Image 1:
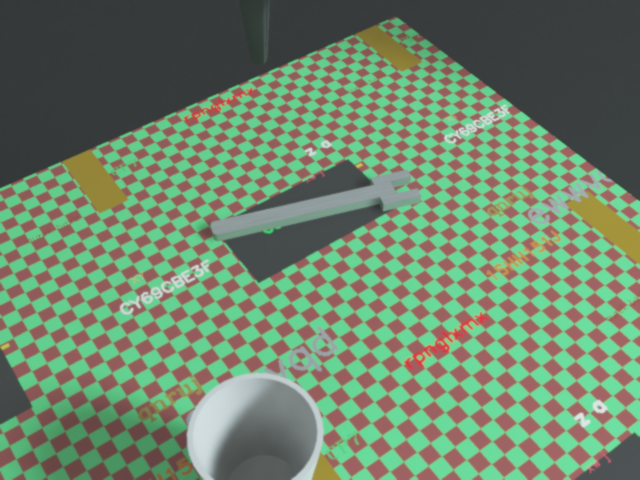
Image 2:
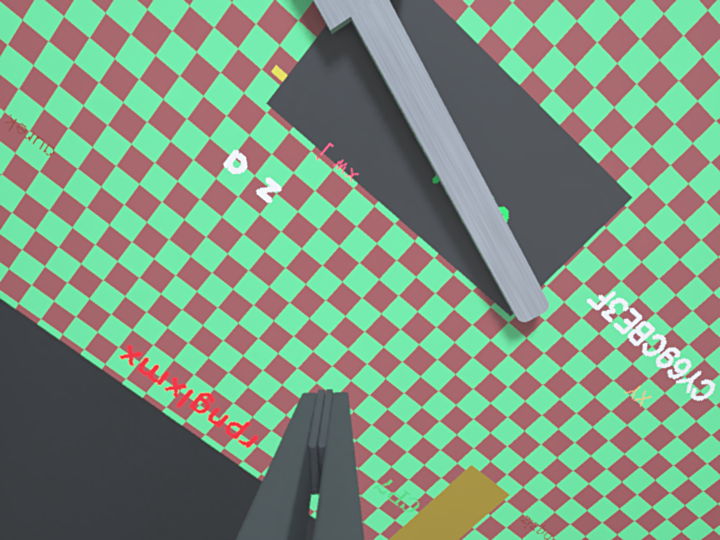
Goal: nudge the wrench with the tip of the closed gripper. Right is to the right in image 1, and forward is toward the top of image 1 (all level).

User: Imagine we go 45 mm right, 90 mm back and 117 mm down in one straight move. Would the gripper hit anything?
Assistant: No
